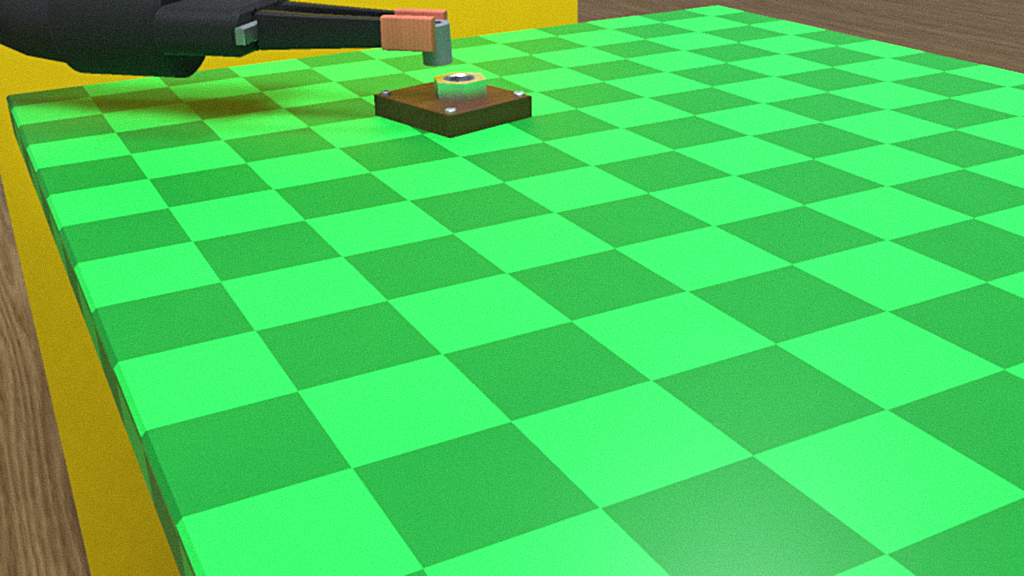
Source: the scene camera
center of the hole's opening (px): [459, 77]
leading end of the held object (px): [438, 62]
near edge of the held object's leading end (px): [438, 66]
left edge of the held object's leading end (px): [423, 63]
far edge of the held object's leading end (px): [437, 58]
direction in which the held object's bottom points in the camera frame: [0.06, 0.90, 0.43]
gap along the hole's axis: 9.2 mm
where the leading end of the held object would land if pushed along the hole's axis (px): [438, 77]

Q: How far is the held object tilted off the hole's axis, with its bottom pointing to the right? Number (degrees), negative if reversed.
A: 2

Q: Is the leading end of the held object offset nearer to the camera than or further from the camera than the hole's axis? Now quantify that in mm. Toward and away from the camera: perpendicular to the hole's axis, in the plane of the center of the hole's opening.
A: Can't tell exactly from this view: somewhere between 3.0 mm nearer and 9.0 mm further. I'd look again from closer, or from another side.

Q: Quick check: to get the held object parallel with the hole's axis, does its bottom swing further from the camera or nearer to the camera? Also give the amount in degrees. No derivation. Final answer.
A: nearer, 2°
